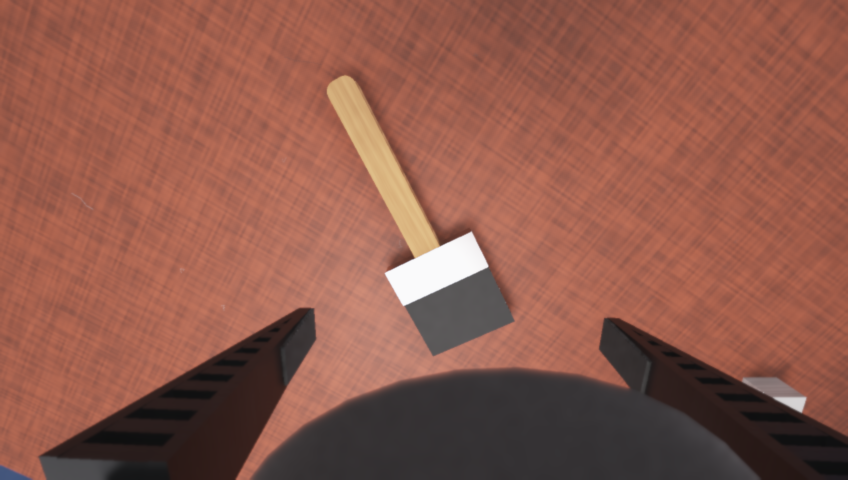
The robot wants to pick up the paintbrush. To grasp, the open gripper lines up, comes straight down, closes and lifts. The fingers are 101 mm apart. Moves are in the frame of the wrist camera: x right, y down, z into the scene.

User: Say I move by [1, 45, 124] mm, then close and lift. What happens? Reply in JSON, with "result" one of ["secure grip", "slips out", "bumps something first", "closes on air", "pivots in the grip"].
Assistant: {"result": "slips out"}
